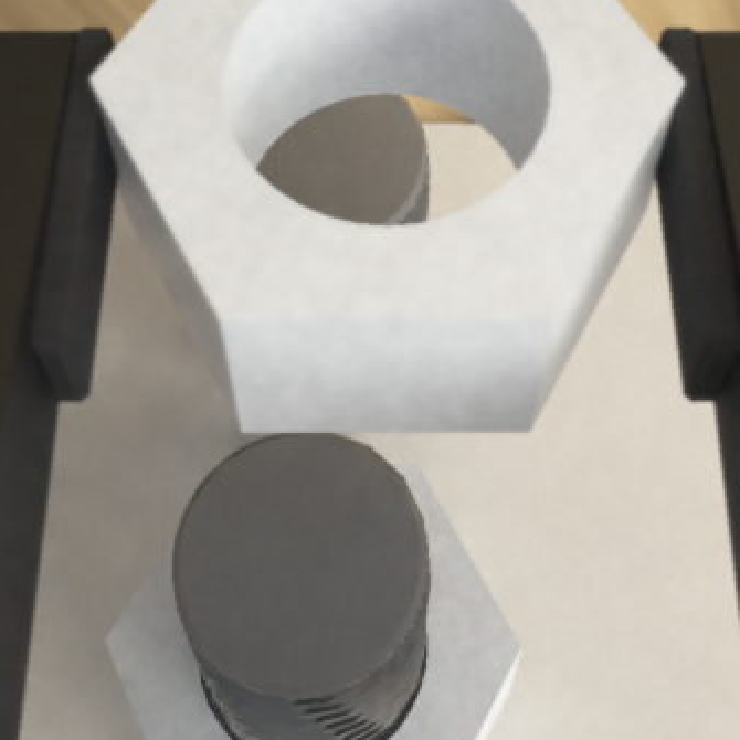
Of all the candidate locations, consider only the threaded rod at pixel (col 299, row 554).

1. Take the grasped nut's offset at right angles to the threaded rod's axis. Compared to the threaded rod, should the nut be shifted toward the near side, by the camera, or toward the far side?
Toward the near side, 13.5 mm.
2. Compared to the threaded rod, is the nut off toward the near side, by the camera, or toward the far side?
Toward the far side, 13.5 mm.
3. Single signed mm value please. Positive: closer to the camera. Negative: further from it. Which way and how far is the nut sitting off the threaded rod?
-13.5
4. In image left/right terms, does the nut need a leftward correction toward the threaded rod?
Yes
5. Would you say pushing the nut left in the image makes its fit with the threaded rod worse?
No
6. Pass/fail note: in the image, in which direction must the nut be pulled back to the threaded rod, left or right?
Left
